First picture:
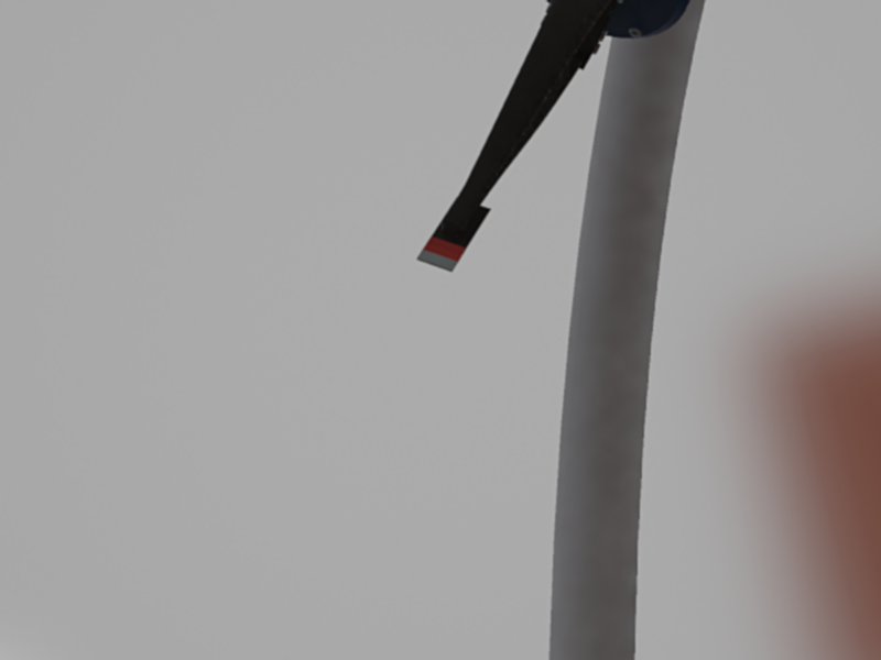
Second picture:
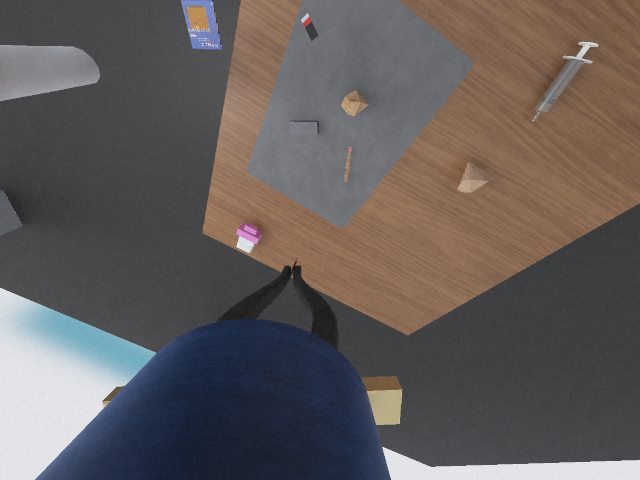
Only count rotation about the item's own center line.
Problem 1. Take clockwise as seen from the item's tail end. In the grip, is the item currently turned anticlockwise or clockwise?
clockwise
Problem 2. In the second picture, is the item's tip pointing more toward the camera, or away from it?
away
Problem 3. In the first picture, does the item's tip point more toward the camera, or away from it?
toward
